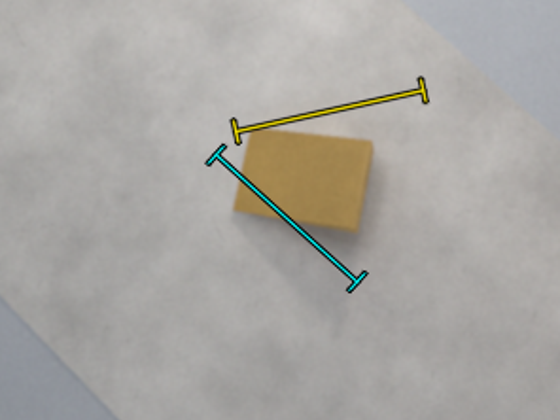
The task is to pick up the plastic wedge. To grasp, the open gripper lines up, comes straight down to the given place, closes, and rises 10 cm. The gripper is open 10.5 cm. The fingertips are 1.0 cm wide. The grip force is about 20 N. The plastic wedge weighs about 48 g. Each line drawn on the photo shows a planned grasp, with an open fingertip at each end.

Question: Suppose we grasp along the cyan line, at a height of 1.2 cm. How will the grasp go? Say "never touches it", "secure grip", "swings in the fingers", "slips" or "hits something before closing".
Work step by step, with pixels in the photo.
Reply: Open fingertips: (216, 154) and (357, 281)
Way in: clear.
The fingers overlap it by 0.5 cm from their tips.
They meet a corner or a slope.
That's too steep for friction to hold.
Answer: slips
